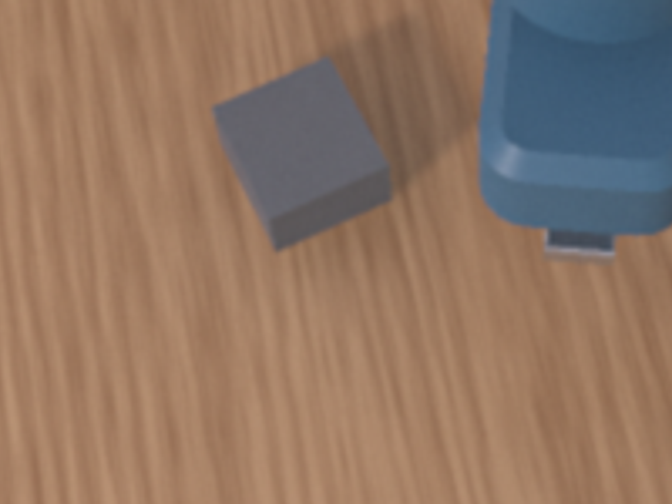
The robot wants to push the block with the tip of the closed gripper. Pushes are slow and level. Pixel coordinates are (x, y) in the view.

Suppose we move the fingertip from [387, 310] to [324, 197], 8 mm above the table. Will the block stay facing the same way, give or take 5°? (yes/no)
yes
